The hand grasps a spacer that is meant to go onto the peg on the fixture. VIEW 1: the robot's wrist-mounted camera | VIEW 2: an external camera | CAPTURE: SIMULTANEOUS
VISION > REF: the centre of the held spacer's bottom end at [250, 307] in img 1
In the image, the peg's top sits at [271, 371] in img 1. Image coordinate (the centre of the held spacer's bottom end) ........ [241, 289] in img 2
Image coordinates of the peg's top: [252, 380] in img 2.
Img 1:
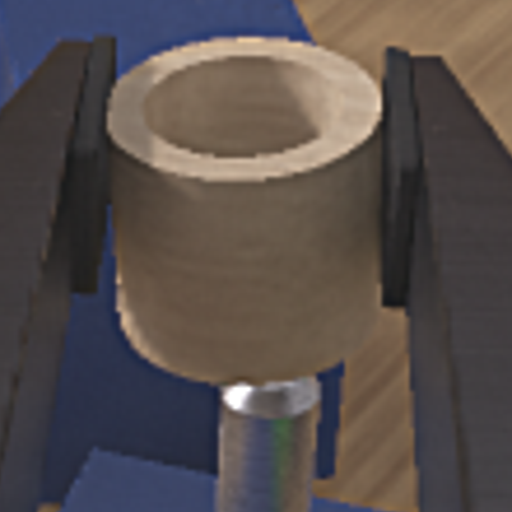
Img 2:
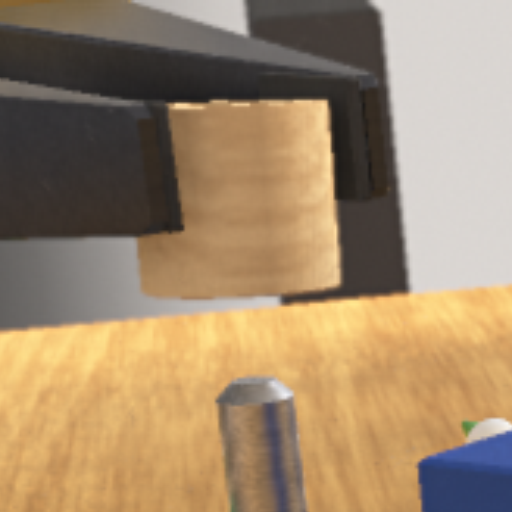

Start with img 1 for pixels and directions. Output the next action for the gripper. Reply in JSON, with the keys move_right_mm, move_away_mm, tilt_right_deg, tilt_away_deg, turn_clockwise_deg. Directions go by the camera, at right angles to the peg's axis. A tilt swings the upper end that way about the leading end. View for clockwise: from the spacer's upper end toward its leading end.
{"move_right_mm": 2.3, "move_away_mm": 4.1, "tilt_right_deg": 4, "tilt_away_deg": 2, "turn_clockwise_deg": 0}
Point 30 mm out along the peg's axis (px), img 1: [287, 92]
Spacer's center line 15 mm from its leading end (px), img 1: [244, 167]
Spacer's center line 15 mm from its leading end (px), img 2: [231, 159]
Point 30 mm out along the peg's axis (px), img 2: [219, 119]
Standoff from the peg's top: 10 mm
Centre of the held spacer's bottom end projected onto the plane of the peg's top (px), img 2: [251, 373]
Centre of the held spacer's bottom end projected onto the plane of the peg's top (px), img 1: [246, 395]
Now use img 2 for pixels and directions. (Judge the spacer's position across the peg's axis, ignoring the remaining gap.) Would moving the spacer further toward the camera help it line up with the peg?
Yes
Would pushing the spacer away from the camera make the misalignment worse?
Yes
